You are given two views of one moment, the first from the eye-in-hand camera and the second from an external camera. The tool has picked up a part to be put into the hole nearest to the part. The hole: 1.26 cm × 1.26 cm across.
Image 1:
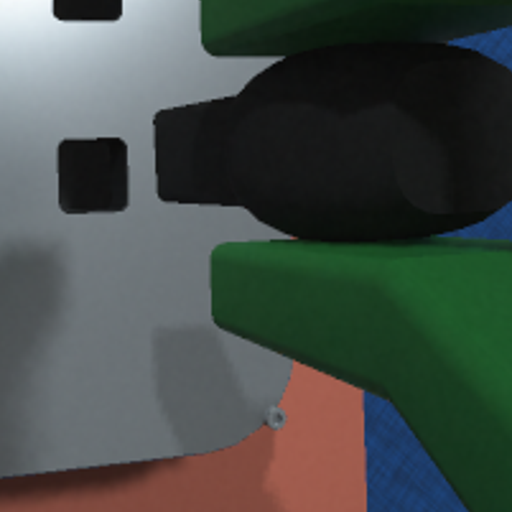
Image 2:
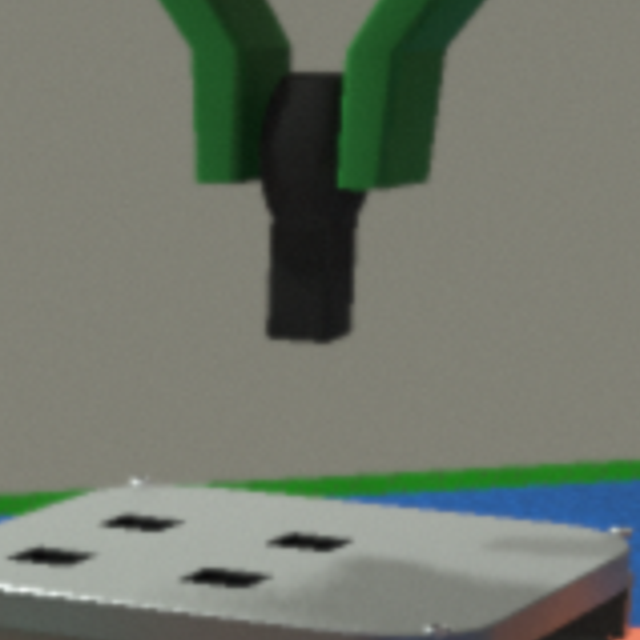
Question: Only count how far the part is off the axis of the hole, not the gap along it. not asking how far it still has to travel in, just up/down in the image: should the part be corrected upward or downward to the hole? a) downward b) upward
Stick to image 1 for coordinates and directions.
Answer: a

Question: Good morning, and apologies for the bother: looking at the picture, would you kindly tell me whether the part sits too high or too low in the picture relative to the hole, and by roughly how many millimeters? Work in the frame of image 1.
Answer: Too high, by 2 mm

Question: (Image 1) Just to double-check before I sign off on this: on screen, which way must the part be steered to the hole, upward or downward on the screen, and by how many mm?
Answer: Downward, 2 mm

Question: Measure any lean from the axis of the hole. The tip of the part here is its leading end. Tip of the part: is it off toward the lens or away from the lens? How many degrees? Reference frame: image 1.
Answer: Away from the lens, 2°
